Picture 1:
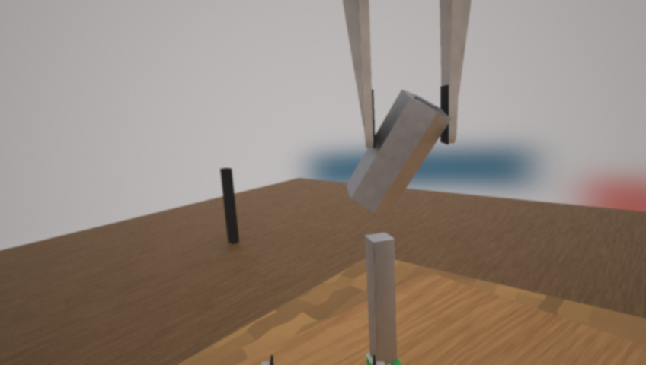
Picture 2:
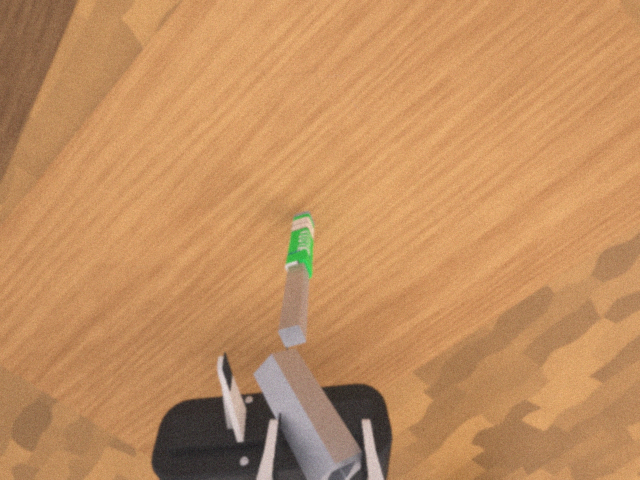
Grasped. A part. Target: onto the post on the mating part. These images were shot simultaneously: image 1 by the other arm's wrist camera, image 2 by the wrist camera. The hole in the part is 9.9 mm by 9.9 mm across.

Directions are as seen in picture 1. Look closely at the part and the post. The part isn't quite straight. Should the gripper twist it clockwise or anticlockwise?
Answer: anticlockwise
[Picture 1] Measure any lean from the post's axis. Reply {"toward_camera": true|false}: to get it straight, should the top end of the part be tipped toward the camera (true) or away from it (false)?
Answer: {"toward_camera": false}
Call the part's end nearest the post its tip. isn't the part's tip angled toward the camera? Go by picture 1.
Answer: no
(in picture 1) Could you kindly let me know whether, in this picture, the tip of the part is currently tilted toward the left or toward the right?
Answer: The tip is tilted toward the left.
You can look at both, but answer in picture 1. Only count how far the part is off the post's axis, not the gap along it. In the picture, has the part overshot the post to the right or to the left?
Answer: It has overshot to the left.
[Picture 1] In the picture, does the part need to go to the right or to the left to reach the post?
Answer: It needs to go to the right.
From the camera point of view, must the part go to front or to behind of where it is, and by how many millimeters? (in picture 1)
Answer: To behind, 2 mm
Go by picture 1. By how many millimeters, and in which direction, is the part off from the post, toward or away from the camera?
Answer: 2 mm toward the camera
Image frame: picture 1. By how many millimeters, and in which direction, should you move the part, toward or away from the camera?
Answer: 2 mm away from the camera
